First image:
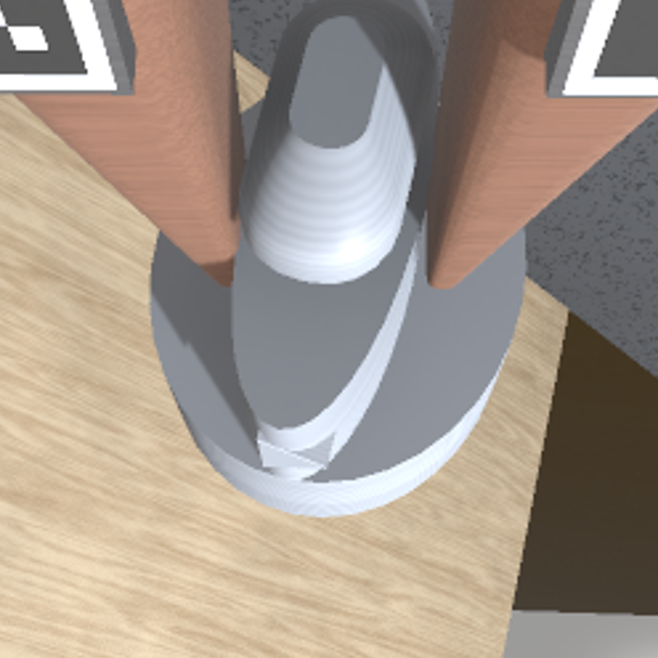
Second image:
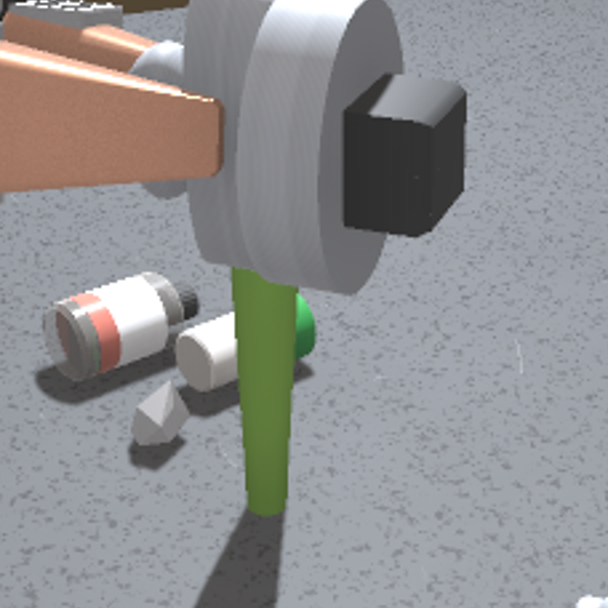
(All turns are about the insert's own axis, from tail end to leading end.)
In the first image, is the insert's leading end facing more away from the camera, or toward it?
away
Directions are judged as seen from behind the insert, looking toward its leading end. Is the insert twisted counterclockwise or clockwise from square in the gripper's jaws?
clockwise
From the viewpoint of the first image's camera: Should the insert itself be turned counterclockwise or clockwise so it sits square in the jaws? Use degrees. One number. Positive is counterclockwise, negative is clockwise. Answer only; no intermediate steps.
12
